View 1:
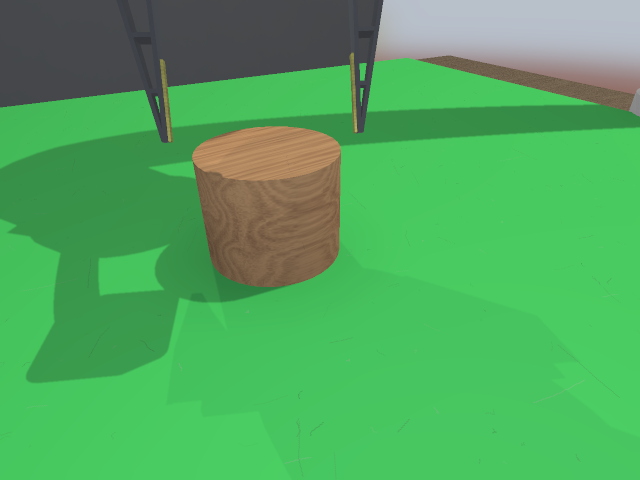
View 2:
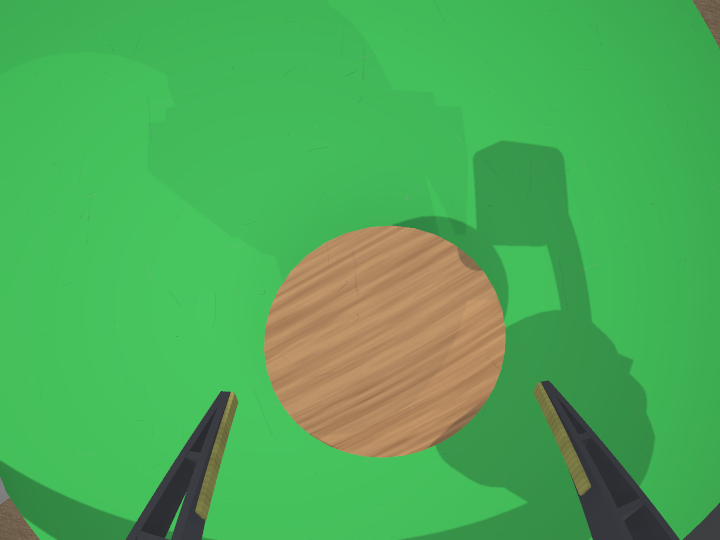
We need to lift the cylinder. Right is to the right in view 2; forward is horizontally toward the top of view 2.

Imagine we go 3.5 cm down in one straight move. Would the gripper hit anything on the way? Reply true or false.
false
